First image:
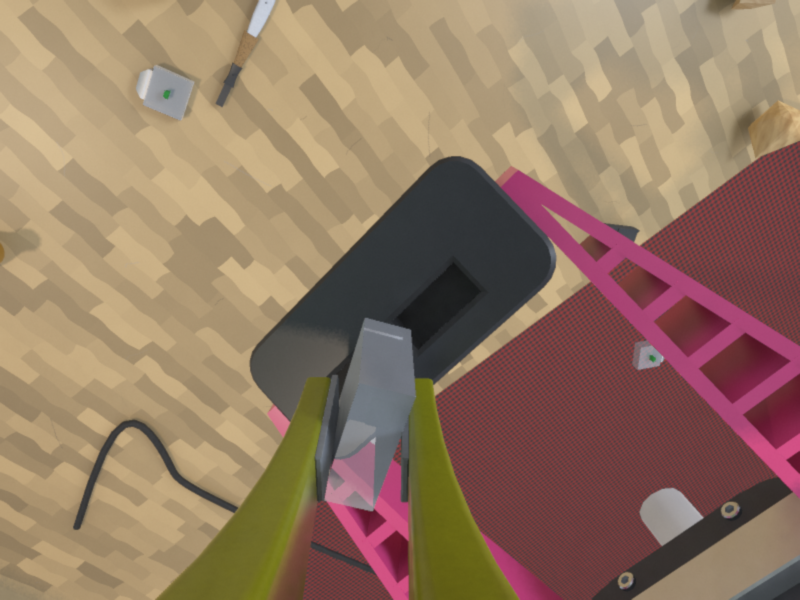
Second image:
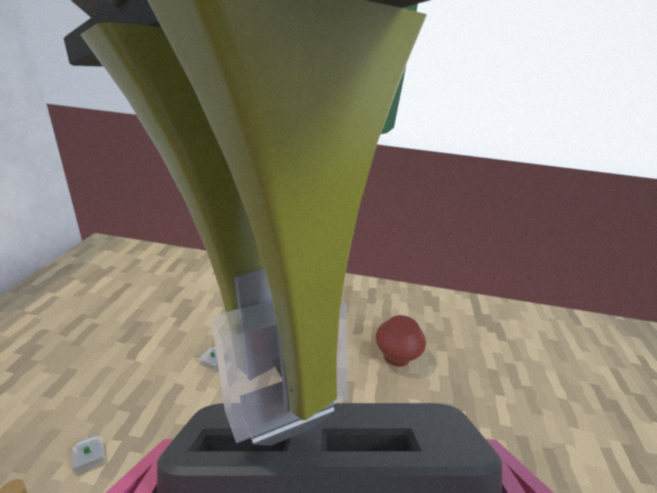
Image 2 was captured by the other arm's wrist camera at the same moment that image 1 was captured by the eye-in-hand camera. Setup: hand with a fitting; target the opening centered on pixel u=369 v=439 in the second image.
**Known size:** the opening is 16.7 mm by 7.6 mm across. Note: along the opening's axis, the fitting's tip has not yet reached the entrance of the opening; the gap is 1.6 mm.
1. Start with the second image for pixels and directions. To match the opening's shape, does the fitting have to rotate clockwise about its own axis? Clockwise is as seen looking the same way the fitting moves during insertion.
Yes
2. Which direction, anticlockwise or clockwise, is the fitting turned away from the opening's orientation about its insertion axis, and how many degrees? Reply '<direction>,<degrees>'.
anticlockwise,27
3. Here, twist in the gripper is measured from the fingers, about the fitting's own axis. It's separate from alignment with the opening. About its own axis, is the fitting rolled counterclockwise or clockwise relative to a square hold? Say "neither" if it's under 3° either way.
Clockwise
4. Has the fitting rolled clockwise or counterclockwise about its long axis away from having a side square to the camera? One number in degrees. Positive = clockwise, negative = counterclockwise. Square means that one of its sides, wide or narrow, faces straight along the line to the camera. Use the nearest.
-18
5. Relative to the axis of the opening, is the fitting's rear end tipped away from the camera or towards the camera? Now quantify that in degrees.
Towards, 21°
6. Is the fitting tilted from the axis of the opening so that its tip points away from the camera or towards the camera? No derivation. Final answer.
Away
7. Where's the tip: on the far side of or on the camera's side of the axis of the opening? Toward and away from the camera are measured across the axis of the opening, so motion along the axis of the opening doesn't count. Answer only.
Far side
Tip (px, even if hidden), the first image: [371, 359]
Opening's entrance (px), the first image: [434, 307]
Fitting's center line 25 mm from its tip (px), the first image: [366, 443]
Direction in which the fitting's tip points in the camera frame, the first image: [-0.02, -0.41, 0.91]
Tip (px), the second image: [289, 428]
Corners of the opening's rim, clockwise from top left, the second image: [326, 430], [407, 430], [415, 448], [326, 448]
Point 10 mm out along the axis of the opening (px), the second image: [368, 388]
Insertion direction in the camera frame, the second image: [0.00, 1.00, -0.01]
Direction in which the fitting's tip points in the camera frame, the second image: [0.03, 0.94, 0.34]
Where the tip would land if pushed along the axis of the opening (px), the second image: [289, 436]
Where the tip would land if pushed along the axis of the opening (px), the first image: [373, 357]
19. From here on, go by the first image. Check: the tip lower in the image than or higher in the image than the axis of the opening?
Lower
